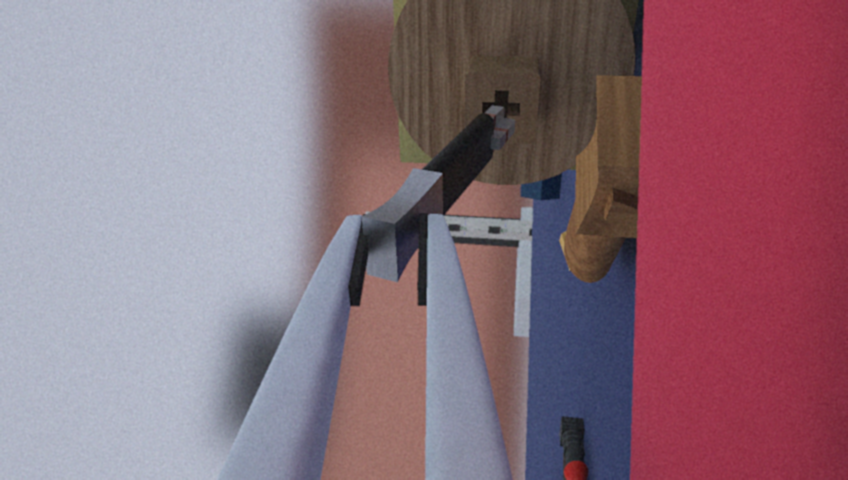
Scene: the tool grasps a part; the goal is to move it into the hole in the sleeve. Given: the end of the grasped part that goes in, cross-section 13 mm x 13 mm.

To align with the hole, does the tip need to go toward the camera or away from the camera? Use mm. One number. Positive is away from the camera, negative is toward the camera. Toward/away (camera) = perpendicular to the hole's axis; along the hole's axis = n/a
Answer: 0
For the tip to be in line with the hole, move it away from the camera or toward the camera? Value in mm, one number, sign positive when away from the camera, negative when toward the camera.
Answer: 0
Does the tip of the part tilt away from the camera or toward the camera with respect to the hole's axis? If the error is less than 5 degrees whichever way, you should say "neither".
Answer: neither
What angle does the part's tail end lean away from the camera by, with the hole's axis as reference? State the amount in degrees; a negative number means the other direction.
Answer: 1
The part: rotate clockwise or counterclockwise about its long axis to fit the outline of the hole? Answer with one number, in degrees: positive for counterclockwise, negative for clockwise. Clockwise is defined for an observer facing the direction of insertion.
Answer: 0
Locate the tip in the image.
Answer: (499, 121)
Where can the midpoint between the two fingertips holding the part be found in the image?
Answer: (395, 222)
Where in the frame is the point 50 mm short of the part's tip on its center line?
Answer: (444, 180)
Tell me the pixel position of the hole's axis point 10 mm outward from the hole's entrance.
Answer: (499, 118)
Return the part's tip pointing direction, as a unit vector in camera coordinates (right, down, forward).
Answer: [0.41, -0.50, 0.76]
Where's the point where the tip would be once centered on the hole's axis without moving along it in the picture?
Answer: (499, 121)
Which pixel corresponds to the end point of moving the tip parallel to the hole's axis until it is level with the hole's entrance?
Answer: (500, 108)
